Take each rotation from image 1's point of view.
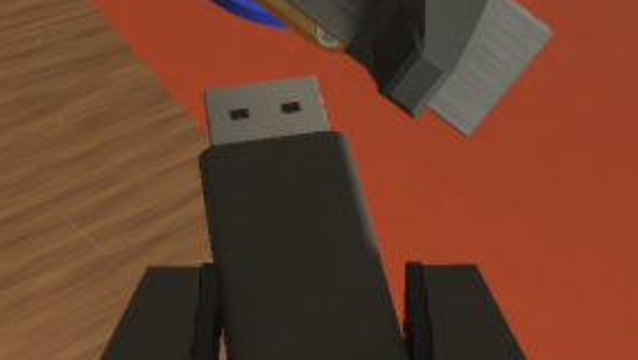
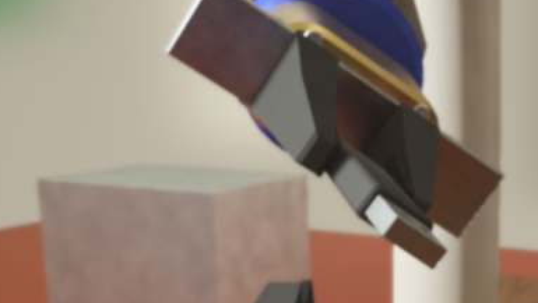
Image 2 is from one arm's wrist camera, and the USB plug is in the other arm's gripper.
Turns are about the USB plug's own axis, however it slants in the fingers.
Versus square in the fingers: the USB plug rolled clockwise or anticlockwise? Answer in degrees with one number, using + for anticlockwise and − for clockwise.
3
